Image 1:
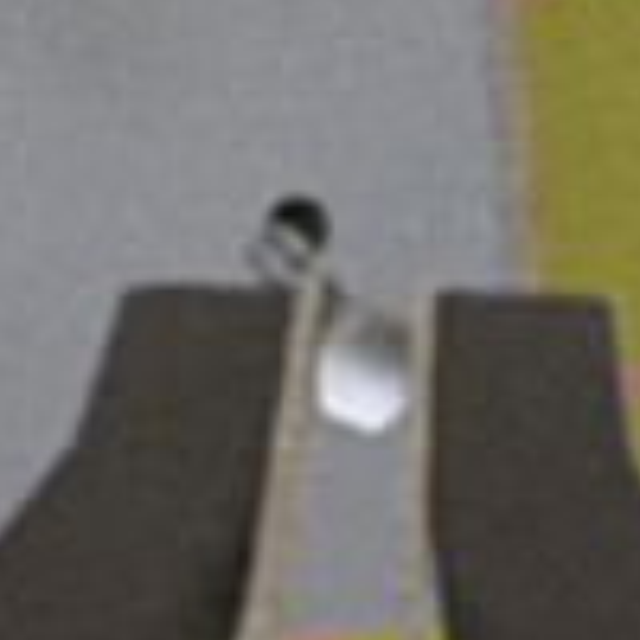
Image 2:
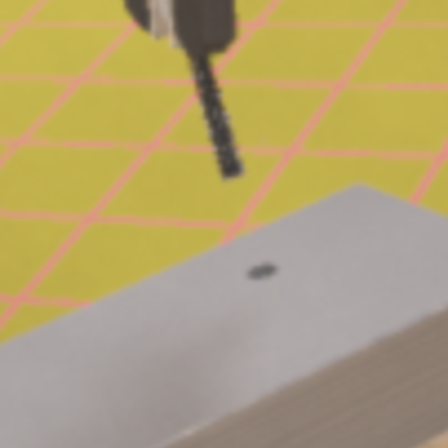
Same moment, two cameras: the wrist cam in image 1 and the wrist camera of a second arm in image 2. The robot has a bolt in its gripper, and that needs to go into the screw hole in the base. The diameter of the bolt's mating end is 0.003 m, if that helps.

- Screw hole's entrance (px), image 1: (297,227)
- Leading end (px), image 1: (273,255)
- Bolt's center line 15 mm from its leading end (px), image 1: (338,335)
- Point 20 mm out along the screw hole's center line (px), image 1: (274,319)
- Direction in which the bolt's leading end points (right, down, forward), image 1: [-0.23, -0.04, 0.97]
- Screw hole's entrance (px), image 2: (261,271)
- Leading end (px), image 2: (233,177)
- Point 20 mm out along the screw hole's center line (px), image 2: (228,106)
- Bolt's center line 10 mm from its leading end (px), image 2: (207,89)
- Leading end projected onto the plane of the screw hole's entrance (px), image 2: (254,276)
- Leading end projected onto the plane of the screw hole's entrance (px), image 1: (288,203)
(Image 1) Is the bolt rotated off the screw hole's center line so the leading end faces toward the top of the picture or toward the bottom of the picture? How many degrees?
1.1° up
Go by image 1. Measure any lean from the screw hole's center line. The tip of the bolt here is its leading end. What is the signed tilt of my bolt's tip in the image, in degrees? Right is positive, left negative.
-14.3°
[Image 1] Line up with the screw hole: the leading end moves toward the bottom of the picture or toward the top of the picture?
Down
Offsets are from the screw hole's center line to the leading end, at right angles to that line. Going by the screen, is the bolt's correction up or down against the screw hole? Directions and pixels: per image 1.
The correction is down on the screen.
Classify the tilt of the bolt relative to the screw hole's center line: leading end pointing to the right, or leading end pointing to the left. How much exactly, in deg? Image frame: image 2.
4.8° right
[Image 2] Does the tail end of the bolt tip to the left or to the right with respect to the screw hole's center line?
Left
